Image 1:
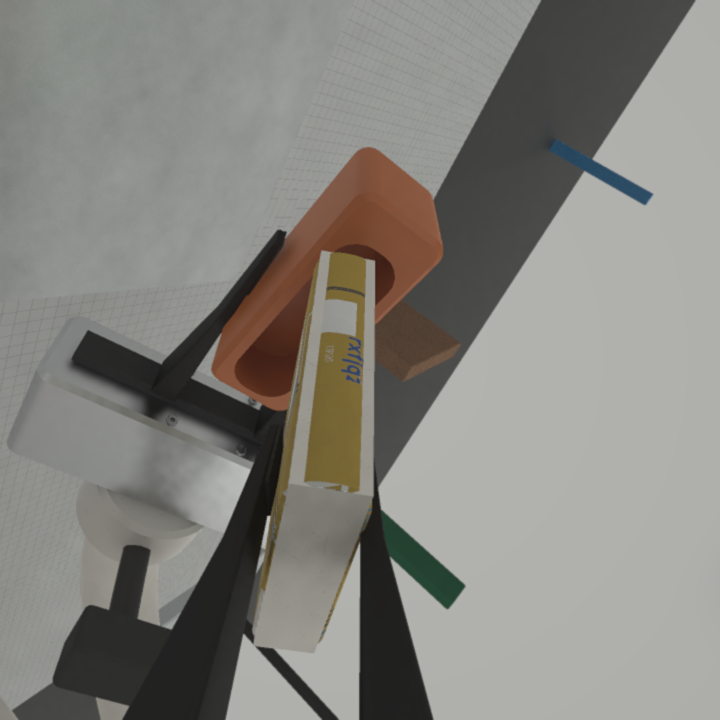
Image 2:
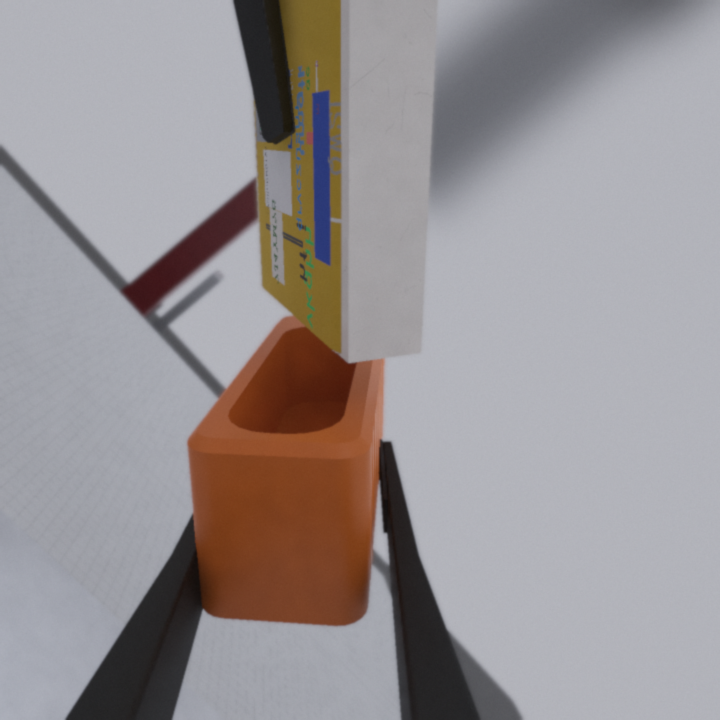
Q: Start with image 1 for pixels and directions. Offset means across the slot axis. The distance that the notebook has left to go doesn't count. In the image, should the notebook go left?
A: Yes
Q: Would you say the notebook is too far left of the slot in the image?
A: No
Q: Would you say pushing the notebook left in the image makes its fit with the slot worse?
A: No
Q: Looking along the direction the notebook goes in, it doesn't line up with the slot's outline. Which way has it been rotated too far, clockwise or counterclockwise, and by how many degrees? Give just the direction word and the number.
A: counterclockwise 26.9
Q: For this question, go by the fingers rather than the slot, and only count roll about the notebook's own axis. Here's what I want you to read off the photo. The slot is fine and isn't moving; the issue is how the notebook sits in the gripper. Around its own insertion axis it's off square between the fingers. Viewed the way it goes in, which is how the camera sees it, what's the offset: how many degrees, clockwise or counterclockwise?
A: 11.9 degrees clockwise
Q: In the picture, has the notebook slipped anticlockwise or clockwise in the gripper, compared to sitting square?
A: clockwise
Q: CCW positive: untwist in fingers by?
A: +11.9°
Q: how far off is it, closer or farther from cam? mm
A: closer, 3 mm
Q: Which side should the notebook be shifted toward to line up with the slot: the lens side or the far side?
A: the far side
